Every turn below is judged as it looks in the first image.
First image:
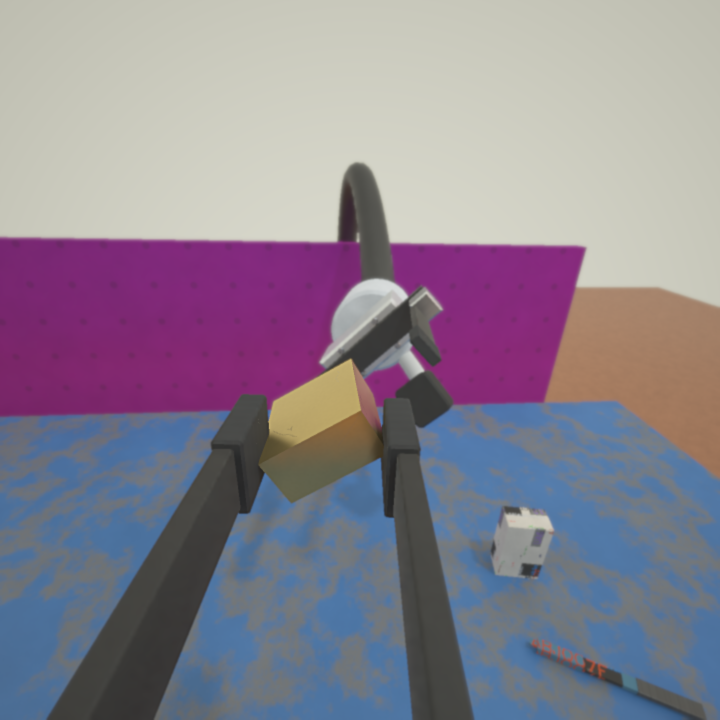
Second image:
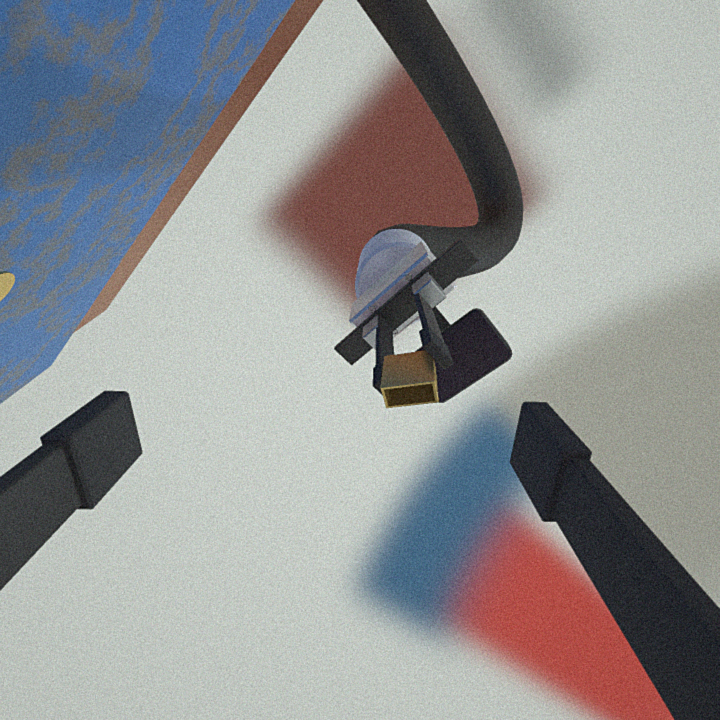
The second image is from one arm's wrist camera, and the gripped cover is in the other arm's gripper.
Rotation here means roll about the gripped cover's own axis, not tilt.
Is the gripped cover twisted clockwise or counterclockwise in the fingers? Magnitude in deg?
counterclockwise, 30°

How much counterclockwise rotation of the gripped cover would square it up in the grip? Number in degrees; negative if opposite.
-30
